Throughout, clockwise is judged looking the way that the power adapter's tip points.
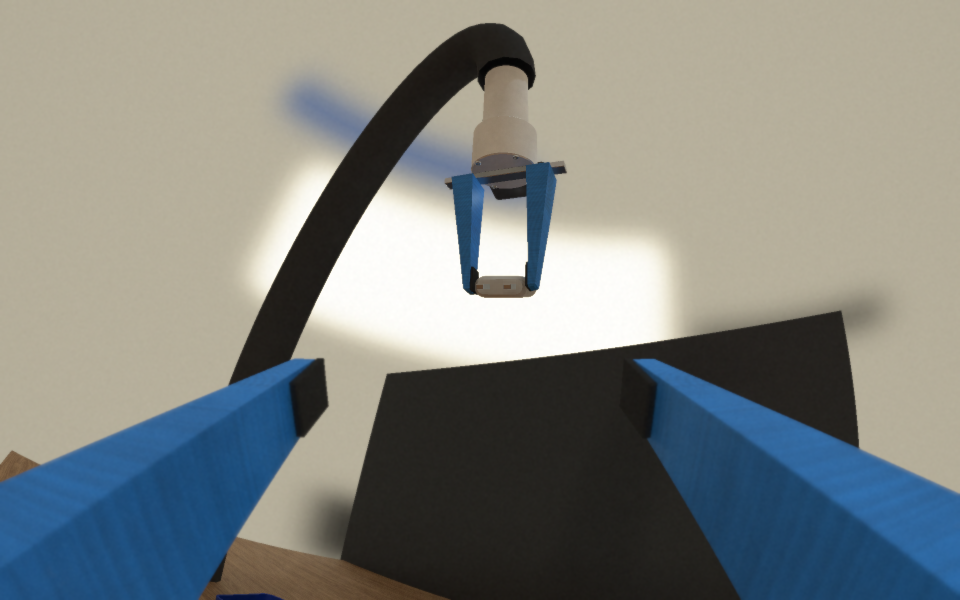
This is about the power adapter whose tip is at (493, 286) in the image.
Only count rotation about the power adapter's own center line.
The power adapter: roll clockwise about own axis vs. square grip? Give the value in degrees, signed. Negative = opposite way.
-4
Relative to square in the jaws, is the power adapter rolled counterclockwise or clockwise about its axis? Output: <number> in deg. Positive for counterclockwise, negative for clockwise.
+4
